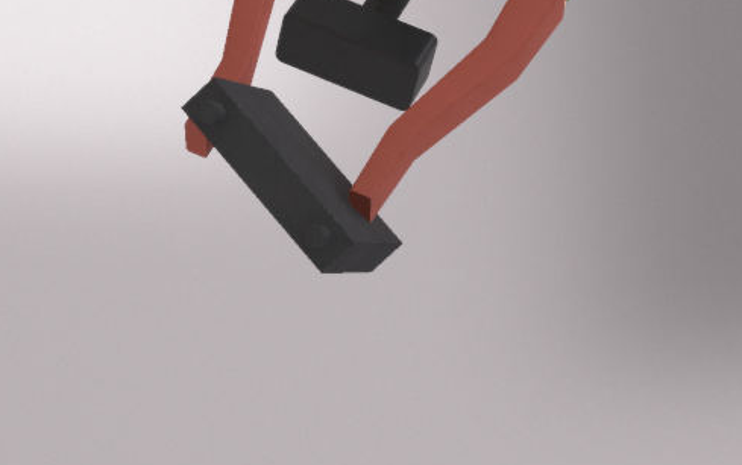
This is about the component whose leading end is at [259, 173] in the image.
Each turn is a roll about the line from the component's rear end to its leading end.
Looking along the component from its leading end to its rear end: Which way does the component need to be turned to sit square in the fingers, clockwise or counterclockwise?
Counterclockwise
